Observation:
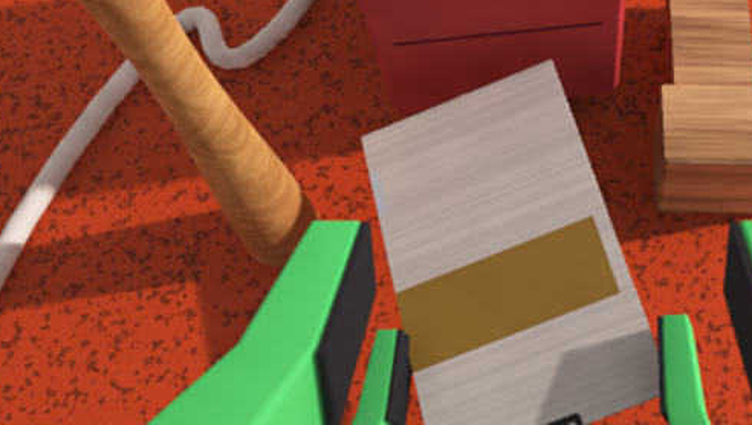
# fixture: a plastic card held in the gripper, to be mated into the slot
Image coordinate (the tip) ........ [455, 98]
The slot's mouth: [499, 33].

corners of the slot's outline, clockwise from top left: [396, 42], [600, 21], [600, 25], [397, 46]
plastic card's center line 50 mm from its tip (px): [507, 278]
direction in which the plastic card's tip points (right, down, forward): [-0.29, -0.81, 0.51]

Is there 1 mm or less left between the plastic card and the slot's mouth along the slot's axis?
no
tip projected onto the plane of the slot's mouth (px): [453, 58]
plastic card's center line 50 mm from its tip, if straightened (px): [467, 284]

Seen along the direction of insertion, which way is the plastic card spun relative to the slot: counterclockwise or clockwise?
It's spun counterclockwise.

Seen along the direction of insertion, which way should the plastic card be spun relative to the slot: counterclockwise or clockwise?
It should be spun clockwise.

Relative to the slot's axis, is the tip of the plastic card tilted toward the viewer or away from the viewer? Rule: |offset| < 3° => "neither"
neither

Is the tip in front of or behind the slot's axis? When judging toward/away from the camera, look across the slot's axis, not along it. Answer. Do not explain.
behind

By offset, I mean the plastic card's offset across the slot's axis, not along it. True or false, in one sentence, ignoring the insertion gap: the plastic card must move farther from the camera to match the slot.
False, it must not move farther from the camera.
